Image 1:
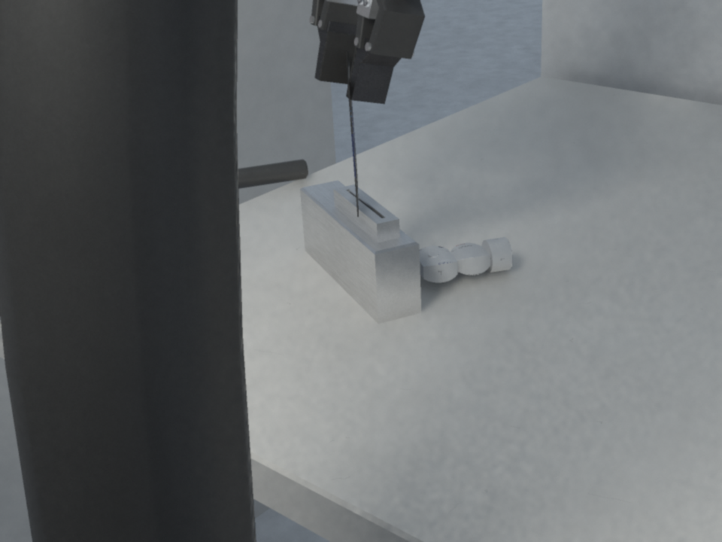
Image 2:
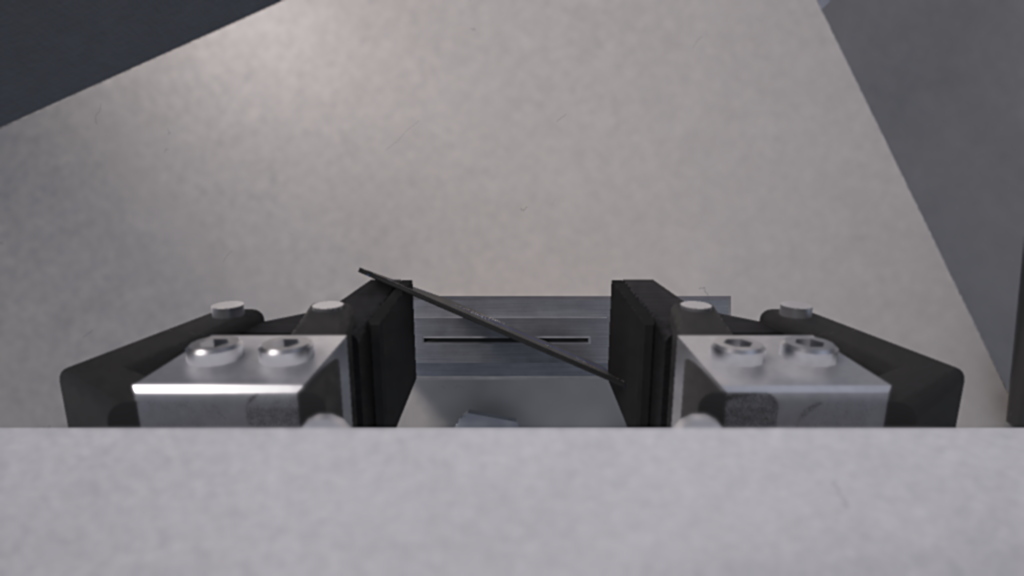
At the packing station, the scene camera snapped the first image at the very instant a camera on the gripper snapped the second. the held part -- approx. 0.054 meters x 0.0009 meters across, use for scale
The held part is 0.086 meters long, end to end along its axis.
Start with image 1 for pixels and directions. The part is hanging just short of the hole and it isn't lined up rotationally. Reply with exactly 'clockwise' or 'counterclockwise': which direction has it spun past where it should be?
clockwise

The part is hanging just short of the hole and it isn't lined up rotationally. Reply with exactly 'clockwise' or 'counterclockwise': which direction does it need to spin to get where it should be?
counterclockwise

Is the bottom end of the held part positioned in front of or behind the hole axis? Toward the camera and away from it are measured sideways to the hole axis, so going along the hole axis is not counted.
Behind

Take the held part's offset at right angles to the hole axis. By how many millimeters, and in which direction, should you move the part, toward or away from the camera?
4 mm toward the camera

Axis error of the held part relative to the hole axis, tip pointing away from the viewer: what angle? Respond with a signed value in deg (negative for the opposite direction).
6

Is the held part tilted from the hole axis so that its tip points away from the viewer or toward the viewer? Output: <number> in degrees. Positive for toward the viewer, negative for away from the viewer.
-6

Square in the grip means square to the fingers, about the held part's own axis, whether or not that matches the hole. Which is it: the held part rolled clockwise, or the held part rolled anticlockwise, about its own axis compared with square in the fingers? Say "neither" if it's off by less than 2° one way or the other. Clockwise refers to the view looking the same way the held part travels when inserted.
Clockwise

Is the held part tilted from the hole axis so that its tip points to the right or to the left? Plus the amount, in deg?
Right, 1°

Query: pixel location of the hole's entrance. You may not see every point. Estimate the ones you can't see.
(365,203)

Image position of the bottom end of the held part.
(357,196)

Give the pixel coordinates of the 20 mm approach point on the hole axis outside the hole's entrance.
(363,173)

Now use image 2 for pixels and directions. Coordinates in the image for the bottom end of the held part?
(523,333)

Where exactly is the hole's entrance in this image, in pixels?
(506,340)

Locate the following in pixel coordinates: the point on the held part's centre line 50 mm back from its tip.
(508,329)

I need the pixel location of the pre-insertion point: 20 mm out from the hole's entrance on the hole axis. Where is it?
(505,343)

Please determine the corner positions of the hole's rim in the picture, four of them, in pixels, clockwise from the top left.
(426,338), (585,338), (586,342), (426,342)

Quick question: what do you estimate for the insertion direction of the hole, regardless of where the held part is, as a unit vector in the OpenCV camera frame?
[0.00, 0.04, 1.00]

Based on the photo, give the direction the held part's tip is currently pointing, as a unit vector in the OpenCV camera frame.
[0.09, 0.09, 0.99]

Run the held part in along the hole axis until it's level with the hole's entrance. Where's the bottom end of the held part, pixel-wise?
(523,332)

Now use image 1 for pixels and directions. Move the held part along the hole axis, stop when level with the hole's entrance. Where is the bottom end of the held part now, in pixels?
(357,201)
